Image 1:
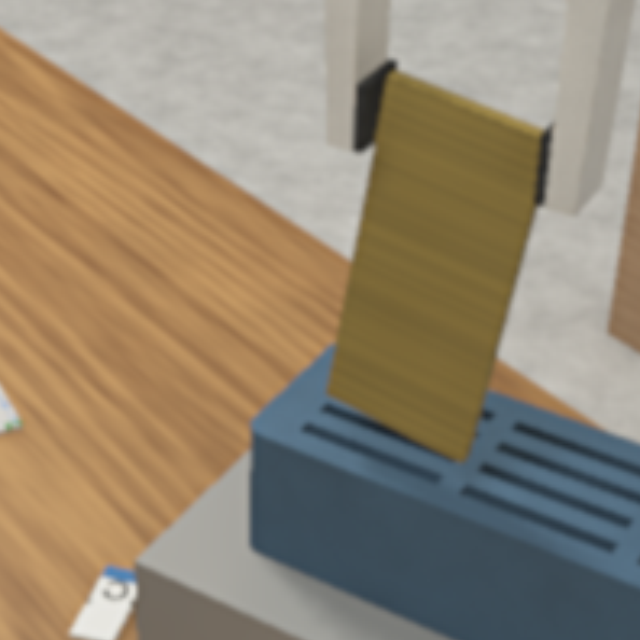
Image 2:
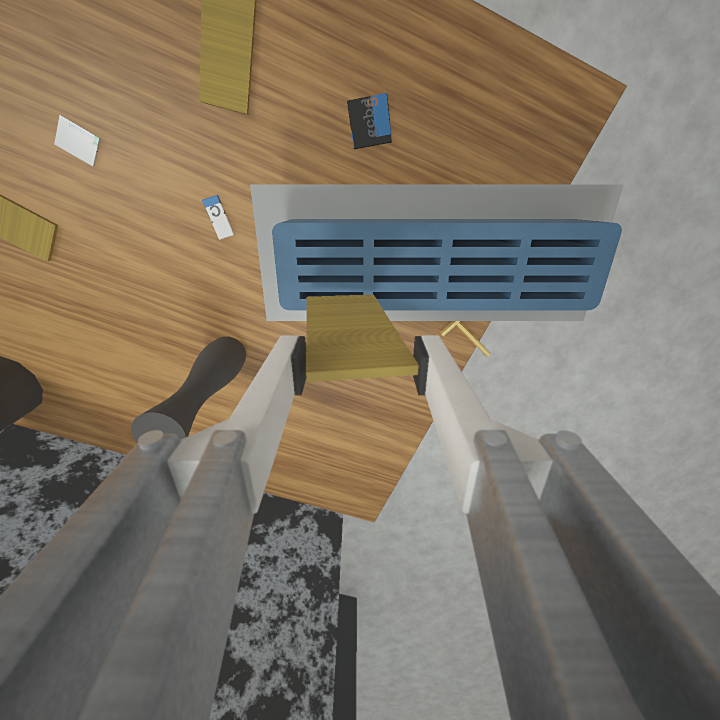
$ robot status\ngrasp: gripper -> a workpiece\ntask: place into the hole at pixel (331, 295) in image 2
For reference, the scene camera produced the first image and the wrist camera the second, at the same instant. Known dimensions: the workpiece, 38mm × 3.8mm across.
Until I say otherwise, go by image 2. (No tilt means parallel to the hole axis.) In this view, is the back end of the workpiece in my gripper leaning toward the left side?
No
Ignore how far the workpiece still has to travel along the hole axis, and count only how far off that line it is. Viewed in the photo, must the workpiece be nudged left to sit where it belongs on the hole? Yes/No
Yes
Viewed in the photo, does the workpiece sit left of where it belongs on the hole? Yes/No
No
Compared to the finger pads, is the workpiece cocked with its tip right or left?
left
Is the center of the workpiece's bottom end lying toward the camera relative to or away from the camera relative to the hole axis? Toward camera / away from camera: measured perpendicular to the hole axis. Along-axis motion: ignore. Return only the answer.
toward
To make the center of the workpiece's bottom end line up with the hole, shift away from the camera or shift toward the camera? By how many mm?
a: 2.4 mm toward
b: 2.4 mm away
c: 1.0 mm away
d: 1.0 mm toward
b
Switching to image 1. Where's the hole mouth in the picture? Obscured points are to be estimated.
(370, 452)
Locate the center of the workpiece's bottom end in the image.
(396, 425)
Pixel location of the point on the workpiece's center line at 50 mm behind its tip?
(435, 259)
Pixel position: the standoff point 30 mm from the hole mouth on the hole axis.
(377, 352)
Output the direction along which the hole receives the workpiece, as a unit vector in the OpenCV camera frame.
[0.00, 0.86, 0.50]
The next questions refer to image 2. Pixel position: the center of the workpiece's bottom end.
(340, 298)
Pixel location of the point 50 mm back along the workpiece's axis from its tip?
(350, 330)
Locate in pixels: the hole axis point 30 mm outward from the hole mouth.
(327, 310)
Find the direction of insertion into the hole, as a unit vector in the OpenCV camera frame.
[0.00, -0.43, 0.90]
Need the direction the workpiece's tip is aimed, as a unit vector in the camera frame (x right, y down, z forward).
[-0.14, -0.44, 0.89]
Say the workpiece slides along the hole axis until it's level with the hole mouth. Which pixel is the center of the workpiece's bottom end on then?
(341, 294)
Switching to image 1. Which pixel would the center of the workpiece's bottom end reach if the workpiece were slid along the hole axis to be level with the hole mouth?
(393, 459)
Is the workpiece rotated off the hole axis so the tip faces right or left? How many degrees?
left, 7°
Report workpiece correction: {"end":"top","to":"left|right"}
{"end":"top","to":"left"}
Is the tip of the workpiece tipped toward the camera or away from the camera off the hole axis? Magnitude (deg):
away, 4°
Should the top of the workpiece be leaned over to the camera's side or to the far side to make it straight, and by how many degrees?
To the far side, 4 degrees.
